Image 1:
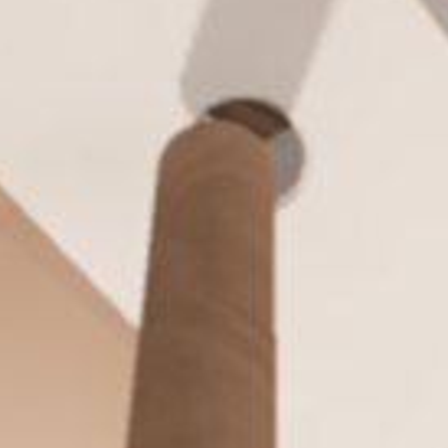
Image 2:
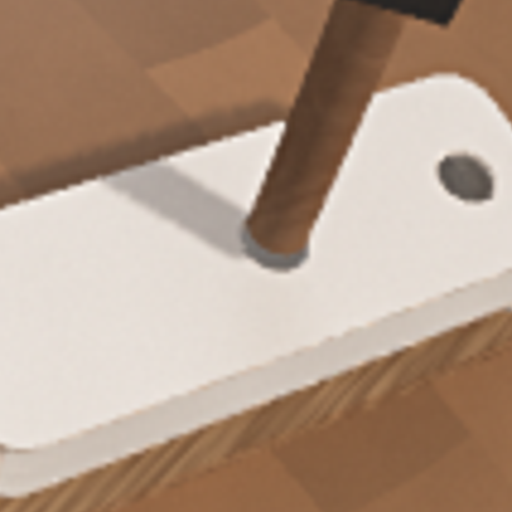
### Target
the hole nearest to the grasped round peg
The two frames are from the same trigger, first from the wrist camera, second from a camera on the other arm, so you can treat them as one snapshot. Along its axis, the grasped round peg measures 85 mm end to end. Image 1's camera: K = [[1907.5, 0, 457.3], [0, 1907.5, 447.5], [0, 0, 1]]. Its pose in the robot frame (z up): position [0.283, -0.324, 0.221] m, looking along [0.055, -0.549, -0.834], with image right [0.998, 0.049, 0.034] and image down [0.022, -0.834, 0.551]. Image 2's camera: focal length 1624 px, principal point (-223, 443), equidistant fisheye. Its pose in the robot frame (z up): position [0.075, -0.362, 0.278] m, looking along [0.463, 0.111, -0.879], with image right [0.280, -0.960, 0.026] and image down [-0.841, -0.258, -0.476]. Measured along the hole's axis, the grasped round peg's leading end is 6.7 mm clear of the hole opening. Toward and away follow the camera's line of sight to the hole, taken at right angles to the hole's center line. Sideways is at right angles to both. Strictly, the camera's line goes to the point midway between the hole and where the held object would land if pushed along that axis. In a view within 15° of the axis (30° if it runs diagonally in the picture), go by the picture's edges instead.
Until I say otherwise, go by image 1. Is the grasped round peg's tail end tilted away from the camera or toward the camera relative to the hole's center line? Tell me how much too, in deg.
toward, 1°
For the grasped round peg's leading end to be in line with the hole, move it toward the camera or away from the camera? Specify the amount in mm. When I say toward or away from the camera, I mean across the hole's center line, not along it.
away, 0.7 mm
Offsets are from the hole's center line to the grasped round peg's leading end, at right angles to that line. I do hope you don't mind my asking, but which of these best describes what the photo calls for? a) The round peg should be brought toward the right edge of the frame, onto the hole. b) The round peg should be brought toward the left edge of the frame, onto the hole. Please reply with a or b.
a
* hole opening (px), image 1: (244, 157)
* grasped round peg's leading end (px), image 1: (215, 175)
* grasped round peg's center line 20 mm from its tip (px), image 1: (211, 267)
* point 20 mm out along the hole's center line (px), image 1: (231, 246)
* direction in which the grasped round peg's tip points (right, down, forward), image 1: [-0.08, -0.55, 0.83]
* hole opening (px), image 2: (274, 241)
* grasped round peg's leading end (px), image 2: (277, 229)
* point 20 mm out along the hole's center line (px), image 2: (304, 176)
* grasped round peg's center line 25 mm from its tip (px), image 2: (316, 139)
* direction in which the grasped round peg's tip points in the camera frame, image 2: [-0.04, 0.52, 0.85]
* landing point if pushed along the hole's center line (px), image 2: (268, 249)
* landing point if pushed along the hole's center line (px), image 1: (220, 147)
